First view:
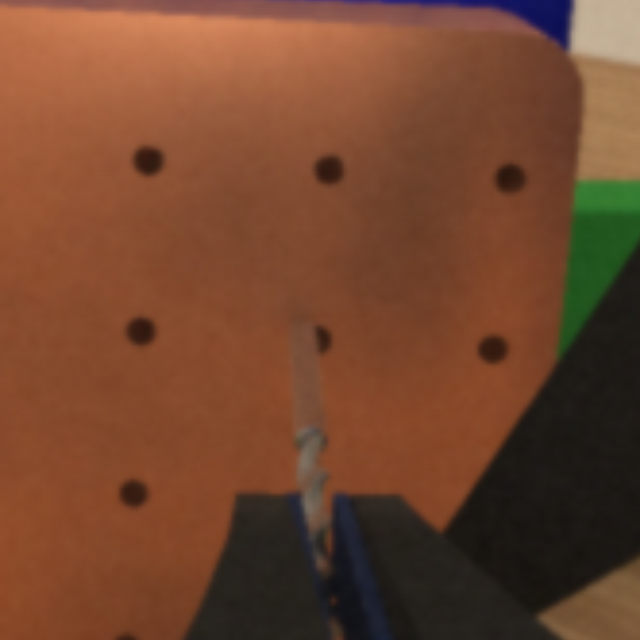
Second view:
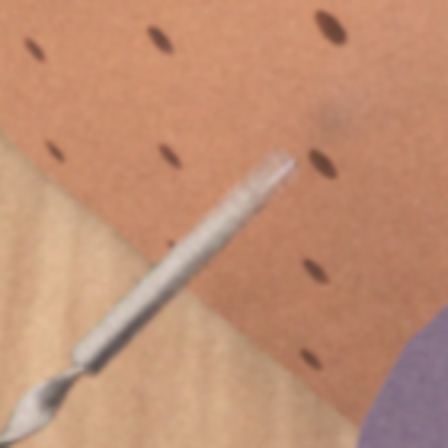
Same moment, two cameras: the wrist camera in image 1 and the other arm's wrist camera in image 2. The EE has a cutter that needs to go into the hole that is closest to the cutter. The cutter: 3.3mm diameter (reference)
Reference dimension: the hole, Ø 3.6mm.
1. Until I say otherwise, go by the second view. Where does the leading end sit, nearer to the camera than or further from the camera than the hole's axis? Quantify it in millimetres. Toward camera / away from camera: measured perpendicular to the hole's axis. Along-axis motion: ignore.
1.0 mm nearer
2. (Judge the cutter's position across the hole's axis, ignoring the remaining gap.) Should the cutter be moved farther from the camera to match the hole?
Yes
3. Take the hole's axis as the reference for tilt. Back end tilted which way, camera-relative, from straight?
Away from the camera.
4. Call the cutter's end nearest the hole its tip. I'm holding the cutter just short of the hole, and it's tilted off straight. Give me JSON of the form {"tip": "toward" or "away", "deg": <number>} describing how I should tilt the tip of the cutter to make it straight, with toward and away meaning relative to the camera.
{"tip": "away", "deg": 7}
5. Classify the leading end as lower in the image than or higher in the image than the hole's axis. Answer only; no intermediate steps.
Higher
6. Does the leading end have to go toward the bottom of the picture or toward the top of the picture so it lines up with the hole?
Down
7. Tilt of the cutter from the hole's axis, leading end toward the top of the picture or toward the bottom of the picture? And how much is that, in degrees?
2 degrees up
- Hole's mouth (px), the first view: [316, 340]
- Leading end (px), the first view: [302, 331]
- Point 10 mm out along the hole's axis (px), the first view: [322, 368]
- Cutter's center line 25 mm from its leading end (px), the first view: [310, 434]
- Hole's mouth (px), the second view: [322, 164]
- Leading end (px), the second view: [287, 158]
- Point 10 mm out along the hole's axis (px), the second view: [249, 233]
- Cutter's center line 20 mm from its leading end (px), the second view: [134, 311]
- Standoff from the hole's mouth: 2.6 mm
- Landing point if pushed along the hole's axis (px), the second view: [307, 140]
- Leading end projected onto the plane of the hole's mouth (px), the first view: [301, 324]
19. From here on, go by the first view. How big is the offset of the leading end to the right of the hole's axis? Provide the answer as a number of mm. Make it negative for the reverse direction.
-1.5
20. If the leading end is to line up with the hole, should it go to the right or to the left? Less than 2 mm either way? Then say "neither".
neither
